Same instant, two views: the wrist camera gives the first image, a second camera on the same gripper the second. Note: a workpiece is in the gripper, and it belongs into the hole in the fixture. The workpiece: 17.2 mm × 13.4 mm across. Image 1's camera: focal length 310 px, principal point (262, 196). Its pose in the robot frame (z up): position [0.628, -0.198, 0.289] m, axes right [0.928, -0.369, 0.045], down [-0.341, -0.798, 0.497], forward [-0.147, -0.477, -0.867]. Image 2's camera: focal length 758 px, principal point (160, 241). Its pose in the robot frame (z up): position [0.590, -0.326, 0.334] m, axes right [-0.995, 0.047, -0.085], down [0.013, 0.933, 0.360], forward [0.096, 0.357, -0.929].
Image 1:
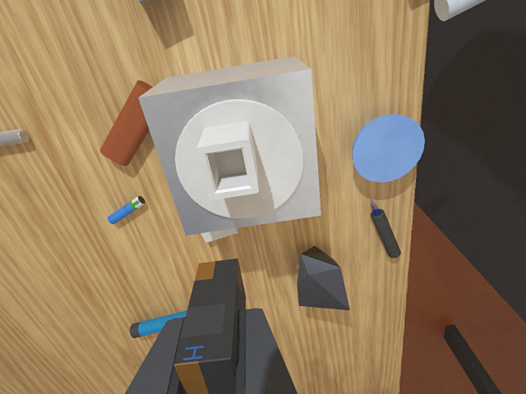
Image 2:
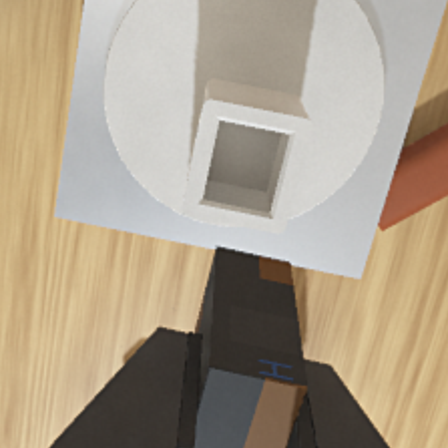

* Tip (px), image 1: (223, 279)
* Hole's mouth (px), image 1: (228, 171)
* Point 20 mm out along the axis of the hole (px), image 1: (226, 187)
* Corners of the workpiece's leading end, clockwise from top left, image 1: (198, 262), (238, 257), (246, 296), (209, 300)
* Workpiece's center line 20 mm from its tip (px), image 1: (217, 326)
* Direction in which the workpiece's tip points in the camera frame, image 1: [-0.03, -0.44, 0.90]
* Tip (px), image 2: (241, 294)
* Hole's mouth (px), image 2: (245, 168)
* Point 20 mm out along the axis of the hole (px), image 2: (246, 189)
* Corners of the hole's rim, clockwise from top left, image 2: (219, 120), (290, 135), (270, 214), (202, 200)
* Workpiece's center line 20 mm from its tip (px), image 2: (242, 356)
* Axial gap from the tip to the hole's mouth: 88.6 mm
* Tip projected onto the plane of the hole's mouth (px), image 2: (237, 164)
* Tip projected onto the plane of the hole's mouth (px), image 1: (233, 171)
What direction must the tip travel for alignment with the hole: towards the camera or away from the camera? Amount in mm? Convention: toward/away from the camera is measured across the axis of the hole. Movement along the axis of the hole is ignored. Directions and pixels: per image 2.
1.4 mm away
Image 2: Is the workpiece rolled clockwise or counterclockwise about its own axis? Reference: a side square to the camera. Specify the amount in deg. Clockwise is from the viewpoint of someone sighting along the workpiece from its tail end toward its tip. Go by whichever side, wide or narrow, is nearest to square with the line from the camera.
14 degrees clockwise
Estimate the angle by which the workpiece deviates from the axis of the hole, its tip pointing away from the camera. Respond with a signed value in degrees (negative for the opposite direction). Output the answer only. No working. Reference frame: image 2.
-4
